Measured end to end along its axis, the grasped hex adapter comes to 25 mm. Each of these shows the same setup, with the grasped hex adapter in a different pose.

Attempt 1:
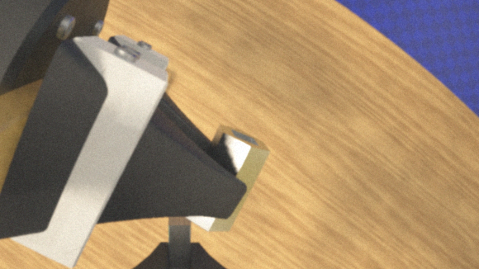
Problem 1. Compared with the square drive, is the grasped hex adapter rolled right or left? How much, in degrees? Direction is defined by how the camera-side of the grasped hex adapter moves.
Right, 1°

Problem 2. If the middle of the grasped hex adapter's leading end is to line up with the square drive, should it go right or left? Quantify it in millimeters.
Left, 7 mm

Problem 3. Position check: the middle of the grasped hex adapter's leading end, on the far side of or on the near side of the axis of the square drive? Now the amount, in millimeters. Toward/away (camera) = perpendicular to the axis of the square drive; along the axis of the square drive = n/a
Near side, 4 mm

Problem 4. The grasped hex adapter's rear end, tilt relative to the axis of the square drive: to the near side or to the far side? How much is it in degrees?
0°

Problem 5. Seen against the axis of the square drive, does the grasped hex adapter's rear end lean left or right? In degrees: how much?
Right, 22°

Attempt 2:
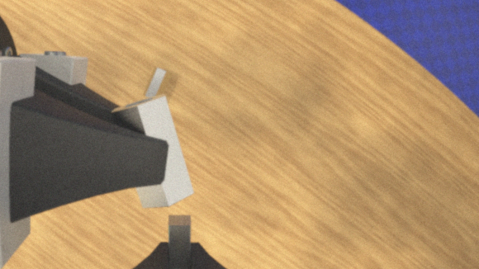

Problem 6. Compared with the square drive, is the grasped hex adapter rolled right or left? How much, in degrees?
Right, 4°

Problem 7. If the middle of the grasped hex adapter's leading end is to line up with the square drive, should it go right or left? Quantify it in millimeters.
Right, 3 mm

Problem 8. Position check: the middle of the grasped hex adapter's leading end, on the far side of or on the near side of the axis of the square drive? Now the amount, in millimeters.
Near side, 8 mm

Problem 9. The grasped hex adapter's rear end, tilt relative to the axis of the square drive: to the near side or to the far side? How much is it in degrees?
Far side, 4°

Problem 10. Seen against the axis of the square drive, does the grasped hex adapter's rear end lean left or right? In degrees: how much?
Left, 16°

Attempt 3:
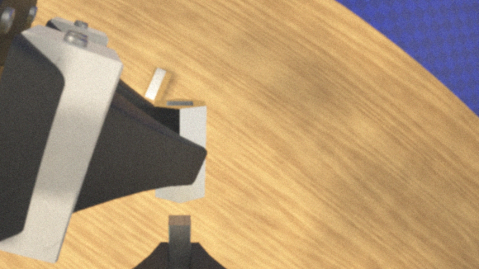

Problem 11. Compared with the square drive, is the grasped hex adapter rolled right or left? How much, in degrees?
0°

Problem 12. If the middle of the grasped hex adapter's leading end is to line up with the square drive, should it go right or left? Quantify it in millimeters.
0 mm

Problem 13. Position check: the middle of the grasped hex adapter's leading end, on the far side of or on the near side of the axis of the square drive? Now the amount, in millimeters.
0 mm

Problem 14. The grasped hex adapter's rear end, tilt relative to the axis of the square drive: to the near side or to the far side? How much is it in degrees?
0°

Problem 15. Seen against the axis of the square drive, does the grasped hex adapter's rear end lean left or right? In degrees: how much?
0°

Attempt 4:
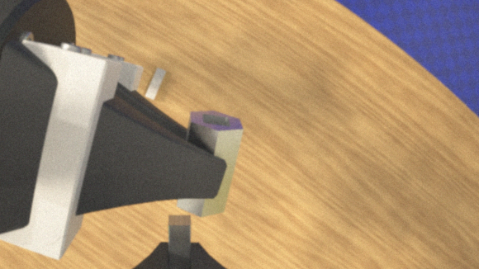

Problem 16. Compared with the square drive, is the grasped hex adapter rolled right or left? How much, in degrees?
0°

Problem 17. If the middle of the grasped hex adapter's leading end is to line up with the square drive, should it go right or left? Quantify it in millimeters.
Left, 6 mm

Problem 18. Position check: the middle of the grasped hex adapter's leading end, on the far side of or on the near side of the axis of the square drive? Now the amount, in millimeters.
0 mm

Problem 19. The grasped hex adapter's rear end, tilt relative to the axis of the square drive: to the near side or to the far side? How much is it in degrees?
Near side, 7°

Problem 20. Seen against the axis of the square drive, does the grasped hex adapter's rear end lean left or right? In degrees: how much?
Right, 8°
